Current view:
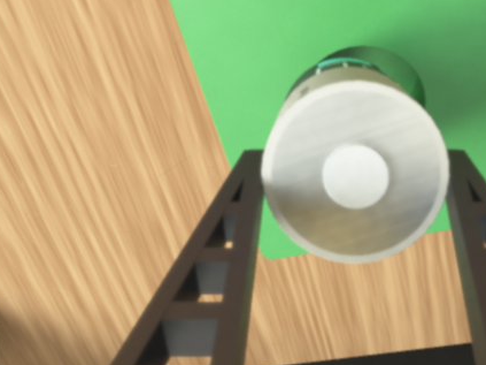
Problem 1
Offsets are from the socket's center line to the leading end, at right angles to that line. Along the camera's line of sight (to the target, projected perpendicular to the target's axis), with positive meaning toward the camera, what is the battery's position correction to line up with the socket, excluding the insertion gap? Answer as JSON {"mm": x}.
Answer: {"mm": -2.7}
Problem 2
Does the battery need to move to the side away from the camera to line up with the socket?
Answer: Yes
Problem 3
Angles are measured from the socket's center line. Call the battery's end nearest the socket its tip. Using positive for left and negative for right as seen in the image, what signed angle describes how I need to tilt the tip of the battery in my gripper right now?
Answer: -3°
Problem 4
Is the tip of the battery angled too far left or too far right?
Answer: Too far left
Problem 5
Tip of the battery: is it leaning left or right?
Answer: Left.
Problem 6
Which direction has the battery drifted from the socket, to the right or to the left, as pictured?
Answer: It has drifted to the left.
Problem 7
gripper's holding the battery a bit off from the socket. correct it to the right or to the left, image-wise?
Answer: to the right
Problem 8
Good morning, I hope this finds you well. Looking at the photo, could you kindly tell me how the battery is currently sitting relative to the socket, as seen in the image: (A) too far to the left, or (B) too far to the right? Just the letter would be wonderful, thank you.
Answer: A
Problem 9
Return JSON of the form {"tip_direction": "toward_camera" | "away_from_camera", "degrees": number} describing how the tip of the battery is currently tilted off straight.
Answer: {"tip_direction": "away_from_camera", "degrees": 20}
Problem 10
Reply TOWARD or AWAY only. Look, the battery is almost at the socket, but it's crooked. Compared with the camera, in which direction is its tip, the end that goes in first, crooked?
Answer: AWAY
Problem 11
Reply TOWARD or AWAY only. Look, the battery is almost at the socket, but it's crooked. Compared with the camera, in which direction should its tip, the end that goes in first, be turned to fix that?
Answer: TOWARD
